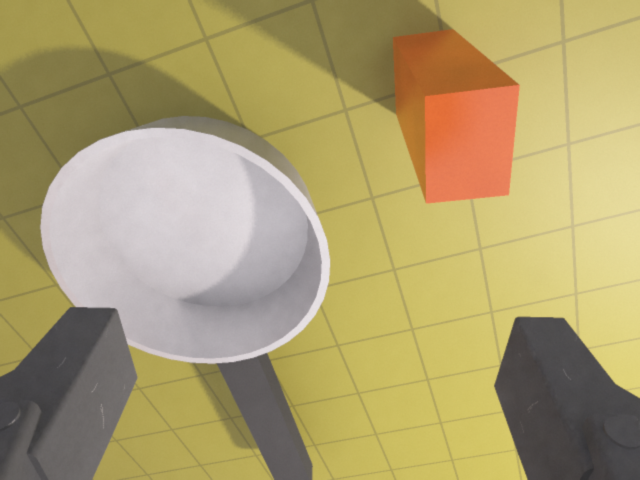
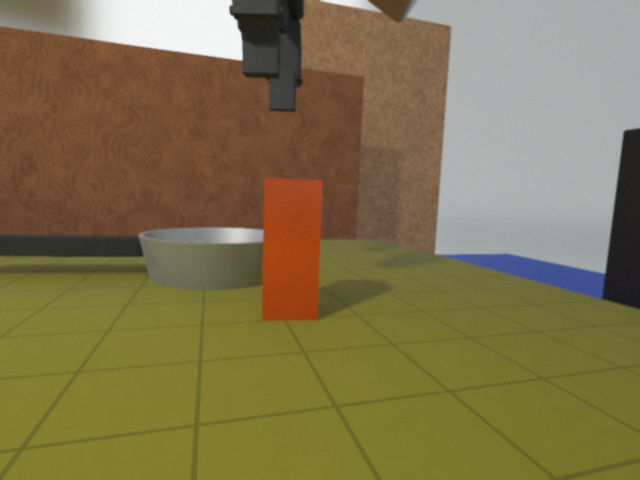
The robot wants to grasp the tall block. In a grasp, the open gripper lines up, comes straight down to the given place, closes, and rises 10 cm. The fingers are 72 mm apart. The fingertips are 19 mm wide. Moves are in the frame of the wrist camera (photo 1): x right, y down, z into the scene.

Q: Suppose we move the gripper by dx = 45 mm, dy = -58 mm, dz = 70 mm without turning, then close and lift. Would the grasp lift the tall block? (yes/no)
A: yes

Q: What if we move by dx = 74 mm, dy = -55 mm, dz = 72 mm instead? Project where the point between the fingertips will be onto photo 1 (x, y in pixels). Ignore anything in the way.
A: [533, 140]

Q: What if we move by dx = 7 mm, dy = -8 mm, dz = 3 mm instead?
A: [349, 305]

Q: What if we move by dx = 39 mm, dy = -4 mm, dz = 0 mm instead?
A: [517, 329]

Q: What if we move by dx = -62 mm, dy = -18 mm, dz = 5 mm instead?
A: [5, 256]

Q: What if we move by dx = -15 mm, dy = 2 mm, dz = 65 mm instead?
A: [269, 310]

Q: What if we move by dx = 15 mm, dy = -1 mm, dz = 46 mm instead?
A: [369, 308]

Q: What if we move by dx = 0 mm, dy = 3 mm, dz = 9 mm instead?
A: [315, 353]
